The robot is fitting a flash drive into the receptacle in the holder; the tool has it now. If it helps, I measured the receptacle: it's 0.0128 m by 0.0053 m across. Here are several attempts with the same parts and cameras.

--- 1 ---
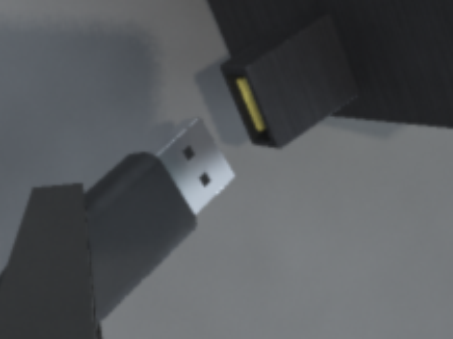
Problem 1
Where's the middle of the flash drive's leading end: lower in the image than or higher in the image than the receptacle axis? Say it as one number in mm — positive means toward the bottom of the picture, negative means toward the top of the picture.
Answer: 1.9
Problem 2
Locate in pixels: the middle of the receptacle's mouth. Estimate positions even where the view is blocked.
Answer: (248, 107)
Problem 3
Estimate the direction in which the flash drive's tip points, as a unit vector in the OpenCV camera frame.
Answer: [0.68, -0.60, 0.42]

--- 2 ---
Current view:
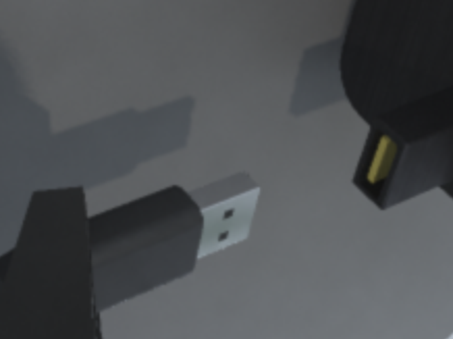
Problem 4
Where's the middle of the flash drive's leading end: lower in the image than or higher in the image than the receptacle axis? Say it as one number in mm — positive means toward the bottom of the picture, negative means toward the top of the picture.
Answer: -2.0
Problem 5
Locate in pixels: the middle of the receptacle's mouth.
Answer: (377, 164)
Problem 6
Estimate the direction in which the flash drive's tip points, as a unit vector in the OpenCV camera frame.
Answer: [0.88, -0.33, 0.35]

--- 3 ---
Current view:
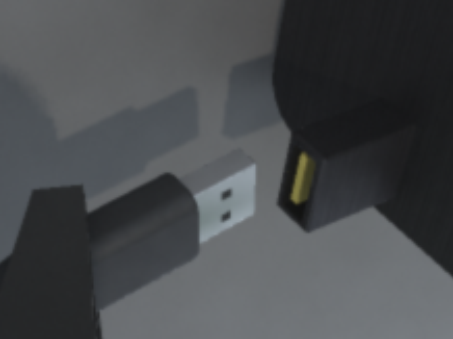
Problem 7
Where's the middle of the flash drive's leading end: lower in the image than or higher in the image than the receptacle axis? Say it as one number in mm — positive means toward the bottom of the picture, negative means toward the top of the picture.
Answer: -3.3
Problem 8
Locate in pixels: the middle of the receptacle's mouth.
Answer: (298, 183)
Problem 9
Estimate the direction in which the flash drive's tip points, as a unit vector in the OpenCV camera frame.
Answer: [0.86, -0.44, 0.24]

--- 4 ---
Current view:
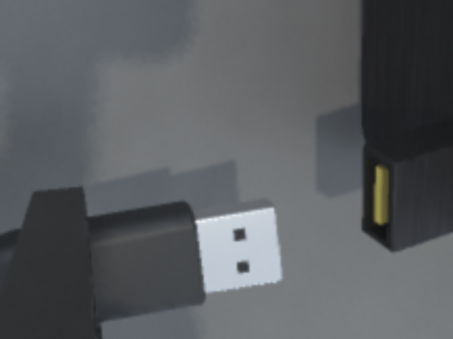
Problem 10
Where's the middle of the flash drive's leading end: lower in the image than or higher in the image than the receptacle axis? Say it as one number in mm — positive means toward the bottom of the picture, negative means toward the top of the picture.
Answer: 0.9
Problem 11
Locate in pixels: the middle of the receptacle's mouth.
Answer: (377, 199)
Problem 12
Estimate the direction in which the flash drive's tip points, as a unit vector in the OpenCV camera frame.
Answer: [0.99, -0.17, -0.01]

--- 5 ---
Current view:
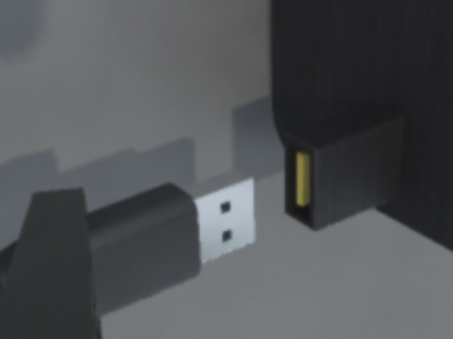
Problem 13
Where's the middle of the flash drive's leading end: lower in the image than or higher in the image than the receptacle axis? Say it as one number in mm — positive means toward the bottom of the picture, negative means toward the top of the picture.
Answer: 0.0
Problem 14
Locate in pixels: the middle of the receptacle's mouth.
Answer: (299, 183)
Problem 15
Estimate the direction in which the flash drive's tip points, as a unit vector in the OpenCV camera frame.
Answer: [0.88, -0.33, 0.35]
